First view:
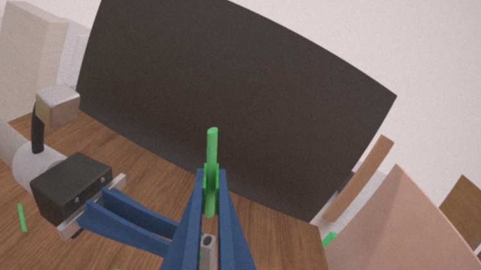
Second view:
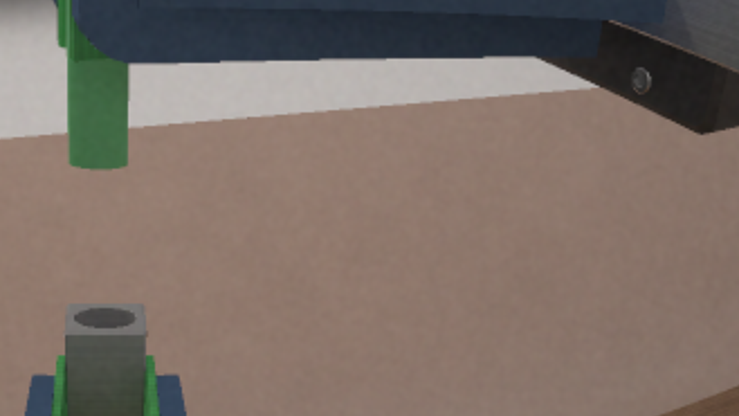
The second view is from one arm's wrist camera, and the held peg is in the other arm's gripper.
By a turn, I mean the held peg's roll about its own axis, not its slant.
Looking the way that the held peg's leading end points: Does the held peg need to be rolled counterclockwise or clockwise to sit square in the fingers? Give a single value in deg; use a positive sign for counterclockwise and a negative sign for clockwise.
+21
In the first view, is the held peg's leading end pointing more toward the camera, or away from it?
away
